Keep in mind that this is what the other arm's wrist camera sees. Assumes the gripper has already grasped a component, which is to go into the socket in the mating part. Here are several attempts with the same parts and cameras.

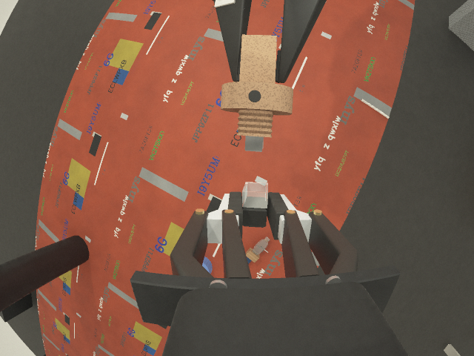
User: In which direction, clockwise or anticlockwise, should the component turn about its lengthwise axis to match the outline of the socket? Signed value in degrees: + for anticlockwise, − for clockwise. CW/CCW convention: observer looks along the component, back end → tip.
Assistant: 1.5
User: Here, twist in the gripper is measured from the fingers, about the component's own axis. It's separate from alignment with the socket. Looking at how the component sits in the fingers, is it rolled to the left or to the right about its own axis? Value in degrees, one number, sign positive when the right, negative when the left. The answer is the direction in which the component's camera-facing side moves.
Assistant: 24.2
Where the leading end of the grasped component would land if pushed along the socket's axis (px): (253, 187)

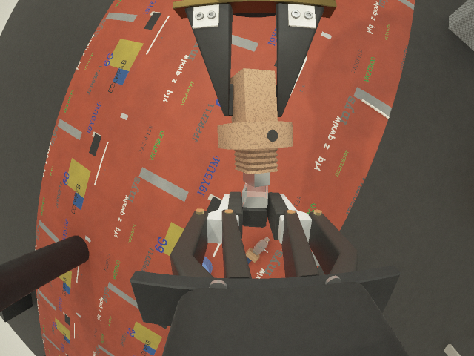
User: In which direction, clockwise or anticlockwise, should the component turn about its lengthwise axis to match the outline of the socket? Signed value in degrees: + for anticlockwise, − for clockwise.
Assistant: -27.0
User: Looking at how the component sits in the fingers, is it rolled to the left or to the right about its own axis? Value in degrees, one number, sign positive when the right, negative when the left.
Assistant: 26.9
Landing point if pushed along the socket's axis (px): (255, 187)

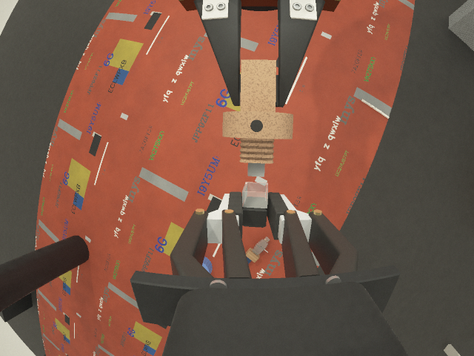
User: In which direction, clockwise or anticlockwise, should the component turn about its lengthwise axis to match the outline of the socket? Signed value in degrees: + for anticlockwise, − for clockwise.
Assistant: 0.0
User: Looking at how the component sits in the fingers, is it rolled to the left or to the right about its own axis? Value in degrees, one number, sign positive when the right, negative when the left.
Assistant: 0.0
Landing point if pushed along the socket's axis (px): (256, 186)

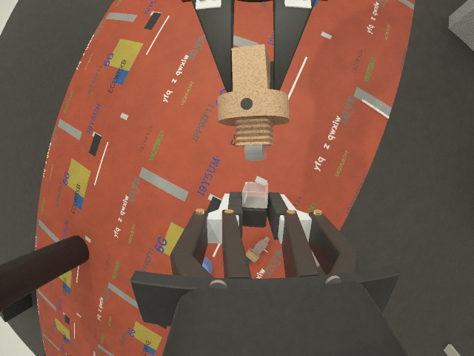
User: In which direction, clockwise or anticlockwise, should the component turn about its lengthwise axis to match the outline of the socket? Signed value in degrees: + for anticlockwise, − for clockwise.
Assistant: 7.5
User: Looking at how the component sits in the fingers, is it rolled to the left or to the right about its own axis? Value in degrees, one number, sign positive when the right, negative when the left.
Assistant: -7.8
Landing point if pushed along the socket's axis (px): (255, 188)

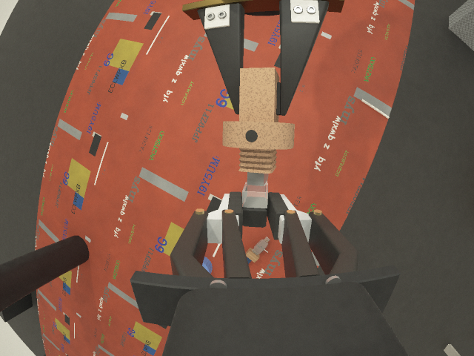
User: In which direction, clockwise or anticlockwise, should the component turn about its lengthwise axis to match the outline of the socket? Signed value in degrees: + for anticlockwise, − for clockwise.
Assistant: 9.2
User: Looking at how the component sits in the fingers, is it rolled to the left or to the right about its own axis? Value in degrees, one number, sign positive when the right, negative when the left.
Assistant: 0.0
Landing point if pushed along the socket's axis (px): (257, 187)

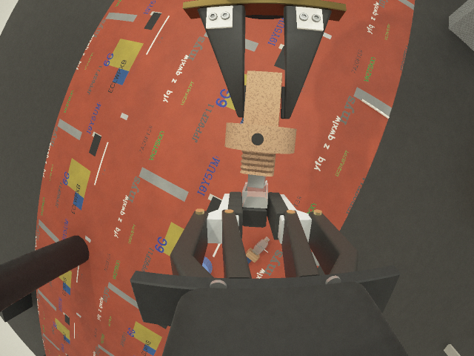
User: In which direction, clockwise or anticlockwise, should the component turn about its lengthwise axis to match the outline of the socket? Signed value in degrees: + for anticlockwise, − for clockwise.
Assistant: 3.7
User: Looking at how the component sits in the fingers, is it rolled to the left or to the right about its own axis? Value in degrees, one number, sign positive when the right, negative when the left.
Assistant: -3.7
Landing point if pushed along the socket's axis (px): (256, 186)

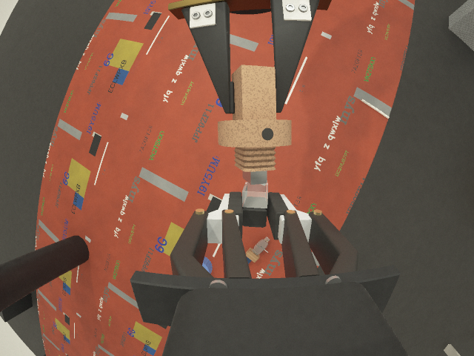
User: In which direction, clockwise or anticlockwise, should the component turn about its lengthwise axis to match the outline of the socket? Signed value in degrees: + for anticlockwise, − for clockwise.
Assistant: -20.9
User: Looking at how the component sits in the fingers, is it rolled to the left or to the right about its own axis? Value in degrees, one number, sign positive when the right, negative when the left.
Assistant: 23.1
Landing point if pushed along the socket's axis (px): (253, 187)

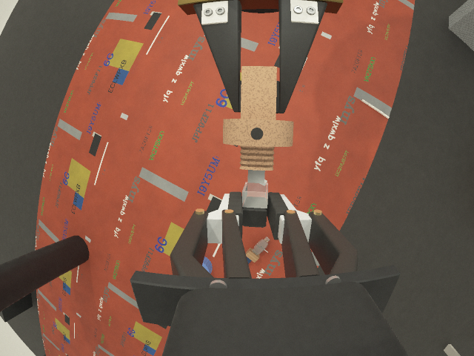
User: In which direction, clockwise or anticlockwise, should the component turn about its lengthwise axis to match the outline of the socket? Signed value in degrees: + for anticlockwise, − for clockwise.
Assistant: 0.0
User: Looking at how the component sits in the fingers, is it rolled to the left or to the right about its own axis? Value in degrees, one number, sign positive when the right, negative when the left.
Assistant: 2.2
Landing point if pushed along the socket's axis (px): (256, 186)
